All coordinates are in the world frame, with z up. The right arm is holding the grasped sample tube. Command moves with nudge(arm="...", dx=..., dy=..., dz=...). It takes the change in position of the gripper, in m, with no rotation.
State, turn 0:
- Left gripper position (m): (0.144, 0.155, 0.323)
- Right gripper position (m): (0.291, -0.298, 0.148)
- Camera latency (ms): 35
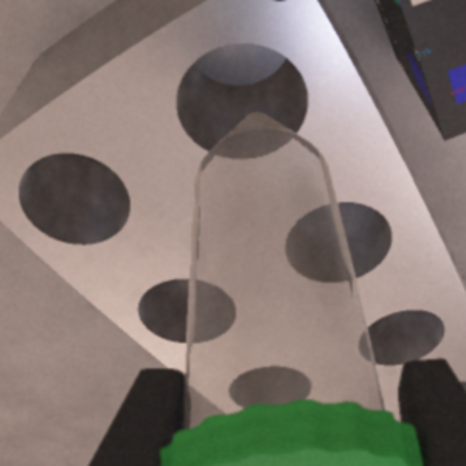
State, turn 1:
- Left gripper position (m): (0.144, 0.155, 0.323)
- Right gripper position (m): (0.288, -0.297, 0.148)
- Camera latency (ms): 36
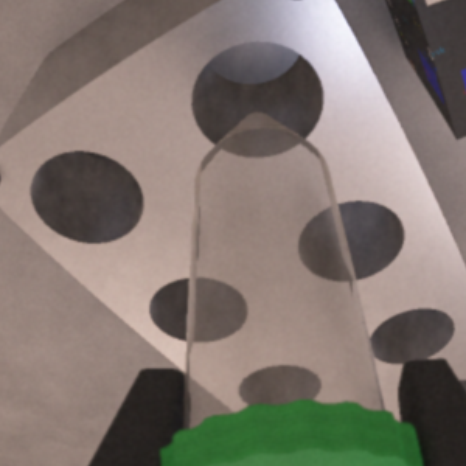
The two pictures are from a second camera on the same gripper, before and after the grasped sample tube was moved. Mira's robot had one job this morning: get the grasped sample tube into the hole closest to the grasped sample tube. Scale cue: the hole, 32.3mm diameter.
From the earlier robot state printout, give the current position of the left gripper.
(0.144, 0.155, 0.323)
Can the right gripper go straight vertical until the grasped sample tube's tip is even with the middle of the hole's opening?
nudge(arm="right", dx=0.000, dy=0.000, dz=0.000)
